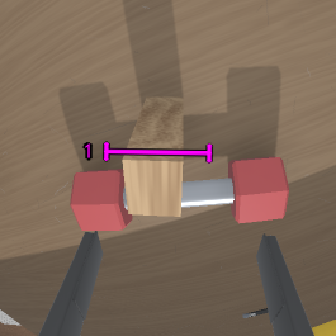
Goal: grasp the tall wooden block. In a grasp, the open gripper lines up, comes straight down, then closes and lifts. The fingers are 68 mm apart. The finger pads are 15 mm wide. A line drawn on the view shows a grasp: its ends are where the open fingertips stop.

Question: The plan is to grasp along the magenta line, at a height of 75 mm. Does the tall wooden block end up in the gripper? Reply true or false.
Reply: true
